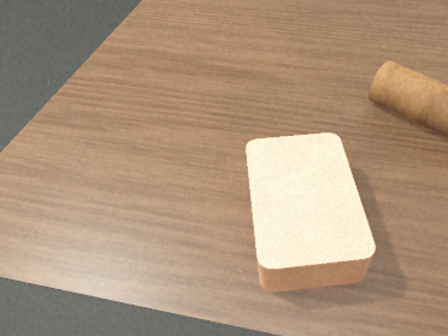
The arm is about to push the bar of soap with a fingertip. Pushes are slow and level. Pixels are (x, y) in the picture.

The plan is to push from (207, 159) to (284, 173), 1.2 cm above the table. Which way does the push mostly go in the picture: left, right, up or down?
right

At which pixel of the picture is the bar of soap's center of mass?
(302, 206)

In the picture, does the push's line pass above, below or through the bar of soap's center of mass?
Above it

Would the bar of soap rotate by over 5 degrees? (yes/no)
yes
